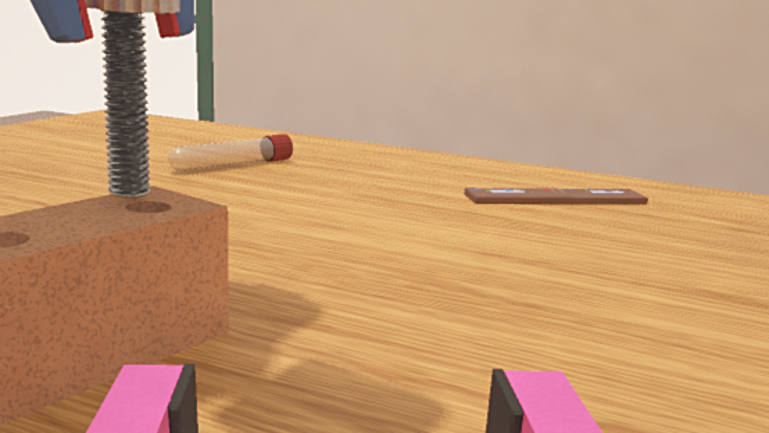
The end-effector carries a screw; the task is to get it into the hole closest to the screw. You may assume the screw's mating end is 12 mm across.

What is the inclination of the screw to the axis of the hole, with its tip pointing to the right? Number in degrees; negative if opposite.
-1
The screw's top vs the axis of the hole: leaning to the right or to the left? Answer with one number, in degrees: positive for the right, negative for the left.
1
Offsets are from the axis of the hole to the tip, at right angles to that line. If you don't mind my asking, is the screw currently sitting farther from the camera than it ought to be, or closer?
farther
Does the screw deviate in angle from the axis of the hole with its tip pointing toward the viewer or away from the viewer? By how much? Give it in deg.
Away, 2 degrees
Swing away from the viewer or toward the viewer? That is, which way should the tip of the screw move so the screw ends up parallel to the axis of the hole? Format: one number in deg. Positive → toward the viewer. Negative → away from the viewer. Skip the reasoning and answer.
2
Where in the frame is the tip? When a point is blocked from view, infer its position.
(129, 192)
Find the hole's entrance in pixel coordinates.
(148, 207)
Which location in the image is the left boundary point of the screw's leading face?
(108, 192)
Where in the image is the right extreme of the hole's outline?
(171, 206)
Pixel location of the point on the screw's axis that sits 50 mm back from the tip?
(122, 1)
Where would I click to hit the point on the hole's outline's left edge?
(125, 207)
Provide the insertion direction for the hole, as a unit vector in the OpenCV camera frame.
[-0.05, 0.91, 0.41]
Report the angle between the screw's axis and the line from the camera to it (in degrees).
74 degrees
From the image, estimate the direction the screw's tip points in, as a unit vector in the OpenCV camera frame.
[-0.08, 0.89, 0.44]
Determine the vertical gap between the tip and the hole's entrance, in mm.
3.1 mm
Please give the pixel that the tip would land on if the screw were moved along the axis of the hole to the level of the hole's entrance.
(129, 203)
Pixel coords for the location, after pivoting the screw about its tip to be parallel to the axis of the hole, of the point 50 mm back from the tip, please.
(117, 0)
